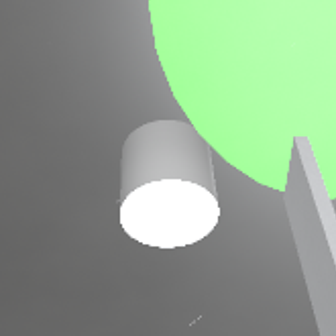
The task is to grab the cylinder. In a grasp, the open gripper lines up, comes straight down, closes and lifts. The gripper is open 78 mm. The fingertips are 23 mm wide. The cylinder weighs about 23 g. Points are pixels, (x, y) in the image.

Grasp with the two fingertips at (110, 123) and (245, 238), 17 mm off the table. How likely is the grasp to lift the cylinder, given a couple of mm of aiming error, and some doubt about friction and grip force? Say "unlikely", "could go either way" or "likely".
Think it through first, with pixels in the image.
Way in: clear.
The fingers overlap it by 11 mm from their tips.
Width at the pads: 33 mm
Once gripped, the pads press on it head-on.
Weight: about 23 g
Center of mass: (167, 182), 5 mm horizontally from the middle of where it's gripped
The pads can hold that.
Answer: likely
